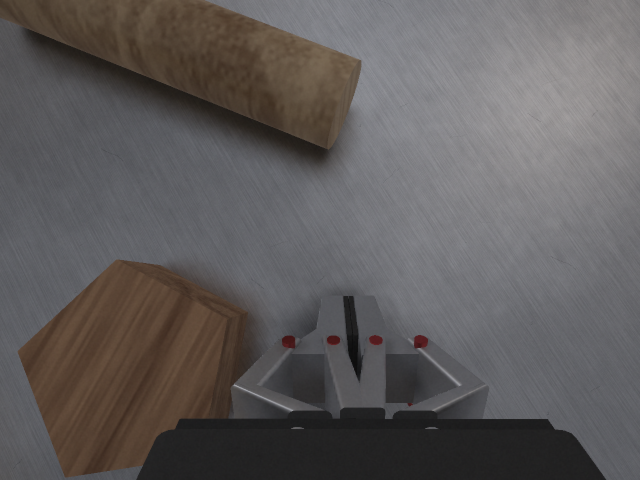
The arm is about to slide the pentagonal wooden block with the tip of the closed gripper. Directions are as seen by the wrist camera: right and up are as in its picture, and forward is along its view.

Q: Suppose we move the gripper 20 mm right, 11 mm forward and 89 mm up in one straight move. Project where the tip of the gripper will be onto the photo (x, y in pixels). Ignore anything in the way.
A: (389, 120)

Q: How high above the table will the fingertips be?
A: 18 mm

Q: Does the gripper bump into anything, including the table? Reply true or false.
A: false
